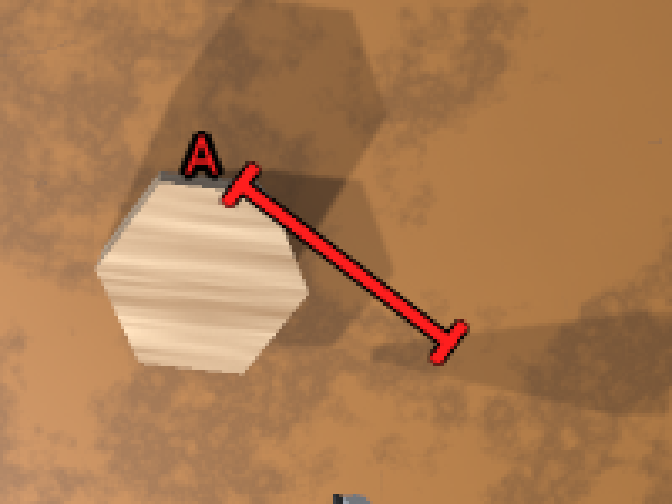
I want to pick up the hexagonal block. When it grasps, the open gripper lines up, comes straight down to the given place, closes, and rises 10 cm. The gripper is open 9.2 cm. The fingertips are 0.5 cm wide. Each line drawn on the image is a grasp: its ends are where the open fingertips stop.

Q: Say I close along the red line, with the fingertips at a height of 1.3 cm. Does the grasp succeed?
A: No.
